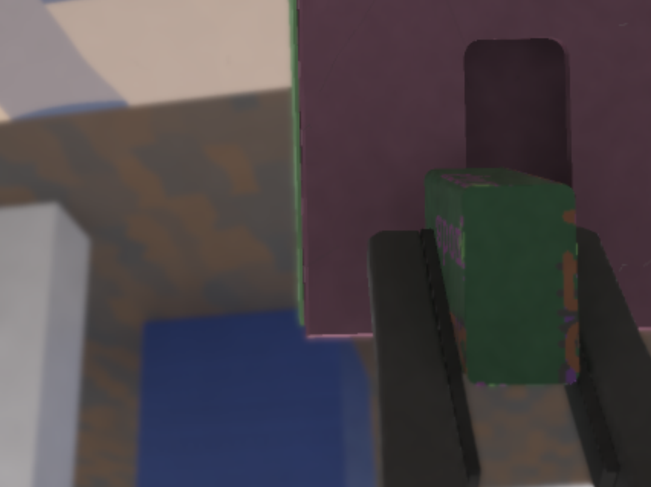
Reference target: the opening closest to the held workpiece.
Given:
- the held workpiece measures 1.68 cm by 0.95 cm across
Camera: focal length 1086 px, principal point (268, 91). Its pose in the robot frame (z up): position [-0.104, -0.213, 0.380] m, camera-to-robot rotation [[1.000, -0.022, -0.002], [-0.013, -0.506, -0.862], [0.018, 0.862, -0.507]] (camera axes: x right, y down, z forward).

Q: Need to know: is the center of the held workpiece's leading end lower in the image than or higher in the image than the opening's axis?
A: Lower
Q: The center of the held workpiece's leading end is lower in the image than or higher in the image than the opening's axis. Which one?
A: Lower
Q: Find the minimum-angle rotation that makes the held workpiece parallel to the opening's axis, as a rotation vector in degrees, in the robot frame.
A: [0, 0, 0]
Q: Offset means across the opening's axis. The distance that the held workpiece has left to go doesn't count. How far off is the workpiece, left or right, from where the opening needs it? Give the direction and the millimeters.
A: 5.6 mm left
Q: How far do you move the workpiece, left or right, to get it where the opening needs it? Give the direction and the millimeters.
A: 5.6 mm right
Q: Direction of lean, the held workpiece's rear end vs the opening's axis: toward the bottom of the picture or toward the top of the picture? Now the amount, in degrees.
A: 0°
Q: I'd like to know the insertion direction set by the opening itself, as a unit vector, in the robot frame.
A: [0.00, -0.86, -0.50]
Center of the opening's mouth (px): (518, 124)
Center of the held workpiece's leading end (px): (471, 248)
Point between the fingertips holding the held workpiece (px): (479, 241)
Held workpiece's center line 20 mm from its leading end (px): (512, 279)
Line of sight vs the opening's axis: 13°
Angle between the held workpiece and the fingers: 35°
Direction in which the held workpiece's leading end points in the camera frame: [0.01, 0.01, 1.00]
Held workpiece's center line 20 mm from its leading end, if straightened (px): (513, 280)
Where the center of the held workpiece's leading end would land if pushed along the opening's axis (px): (466, 244)
